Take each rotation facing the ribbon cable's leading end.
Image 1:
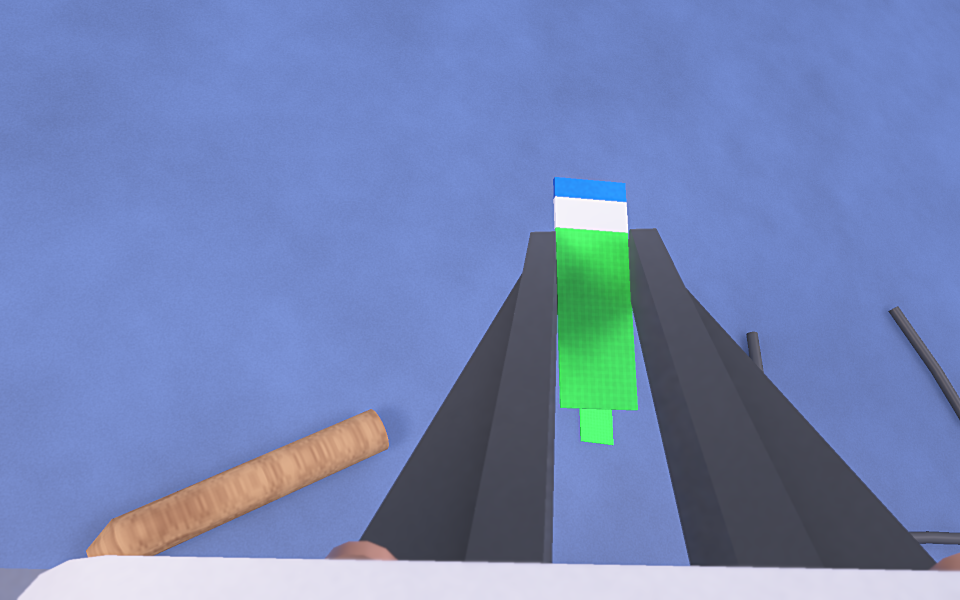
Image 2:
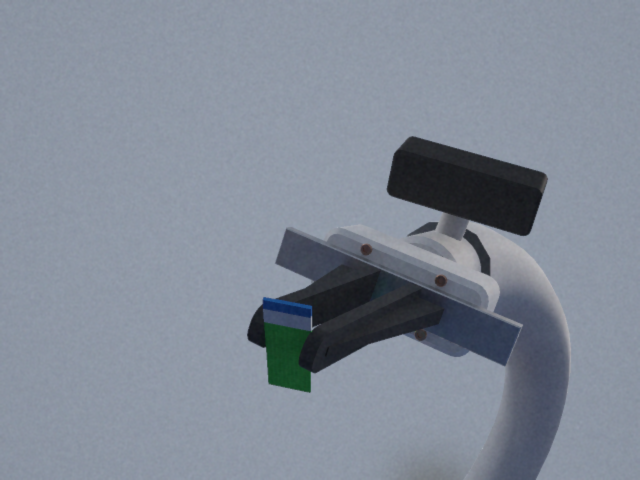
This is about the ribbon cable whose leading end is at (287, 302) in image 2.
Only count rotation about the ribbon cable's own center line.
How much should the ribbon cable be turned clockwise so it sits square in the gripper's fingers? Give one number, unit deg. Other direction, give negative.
17
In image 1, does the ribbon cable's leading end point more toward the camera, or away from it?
away
